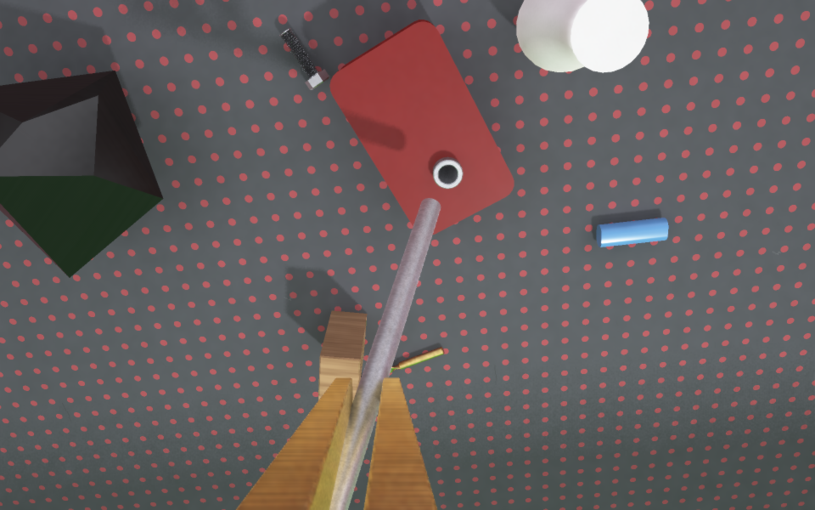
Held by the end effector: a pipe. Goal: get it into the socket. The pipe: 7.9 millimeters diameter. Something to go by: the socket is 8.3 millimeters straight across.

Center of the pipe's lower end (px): (430, 205)
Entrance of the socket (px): (448, 174)
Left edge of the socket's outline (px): (438, 176)
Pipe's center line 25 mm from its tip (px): (415, 253)
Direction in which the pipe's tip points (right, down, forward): [0.25, -0.74, 0.62]
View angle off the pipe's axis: 46.2 deg
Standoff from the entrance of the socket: 23 mm
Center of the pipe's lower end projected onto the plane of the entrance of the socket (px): (429, 187)
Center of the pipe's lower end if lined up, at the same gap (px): (451, 191)
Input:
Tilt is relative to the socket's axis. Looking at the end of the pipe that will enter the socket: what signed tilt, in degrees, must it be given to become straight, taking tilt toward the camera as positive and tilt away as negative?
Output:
-22.8°
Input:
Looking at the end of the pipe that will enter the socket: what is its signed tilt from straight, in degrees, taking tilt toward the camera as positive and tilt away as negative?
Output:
22.8°
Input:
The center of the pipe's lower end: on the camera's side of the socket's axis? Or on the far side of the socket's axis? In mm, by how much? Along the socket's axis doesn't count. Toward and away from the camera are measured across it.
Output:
Far side, 4 mm
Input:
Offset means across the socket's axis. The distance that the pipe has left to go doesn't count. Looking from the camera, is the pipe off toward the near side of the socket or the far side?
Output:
Far side
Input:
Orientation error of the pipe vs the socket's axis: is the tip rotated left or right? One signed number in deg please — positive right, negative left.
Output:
+18.0
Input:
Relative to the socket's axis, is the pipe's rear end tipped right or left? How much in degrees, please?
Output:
Left, 18.0 deg
